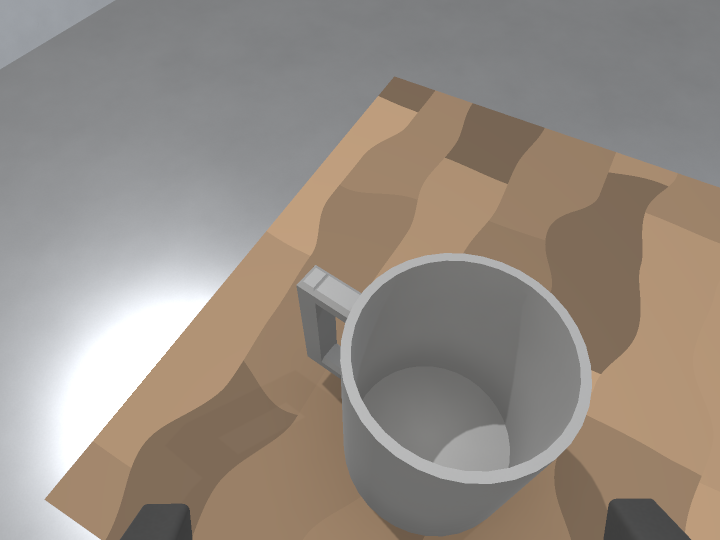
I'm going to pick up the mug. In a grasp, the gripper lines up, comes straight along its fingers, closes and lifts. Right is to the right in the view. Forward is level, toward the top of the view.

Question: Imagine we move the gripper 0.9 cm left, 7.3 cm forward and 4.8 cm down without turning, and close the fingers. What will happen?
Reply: It's held firmly, and lifts cleanly.
